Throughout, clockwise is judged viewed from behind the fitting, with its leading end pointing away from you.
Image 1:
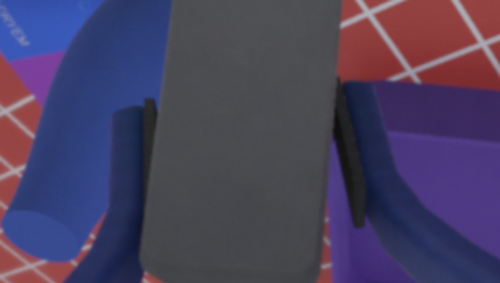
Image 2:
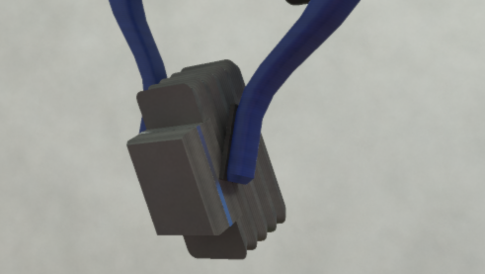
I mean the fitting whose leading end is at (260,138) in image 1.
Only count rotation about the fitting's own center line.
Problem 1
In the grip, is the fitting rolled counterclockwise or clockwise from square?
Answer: clockwise
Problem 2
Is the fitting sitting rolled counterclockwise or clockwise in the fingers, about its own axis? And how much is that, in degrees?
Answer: clockwise, 12°
